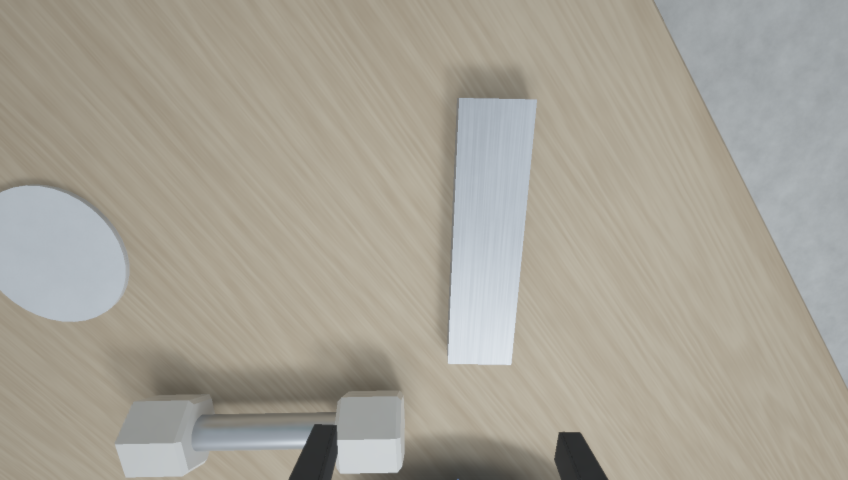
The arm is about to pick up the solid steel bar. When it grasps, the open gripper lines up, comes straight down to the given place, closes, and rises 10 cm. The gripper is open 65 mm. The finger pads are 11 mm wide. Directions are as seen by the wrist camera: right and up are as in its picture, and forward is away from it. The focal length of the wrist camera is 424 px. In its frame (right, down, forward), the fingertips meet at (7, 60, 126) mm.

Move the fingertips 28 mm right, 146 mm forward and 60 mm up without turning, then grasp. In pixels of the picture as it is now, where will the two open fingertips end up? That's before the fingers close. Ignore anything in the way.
(428, 238) and (529, 242)

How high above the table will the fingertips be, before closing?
9 mm

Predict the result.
It's held firmly, and lifts cleanly.

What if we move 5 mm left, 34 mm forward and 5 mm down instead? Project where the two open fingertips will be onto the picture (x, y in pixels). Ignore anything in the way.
(343, 409) and (515, 414)

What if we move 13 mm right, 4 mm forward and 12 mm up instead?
(381, 392) and (593, 399)
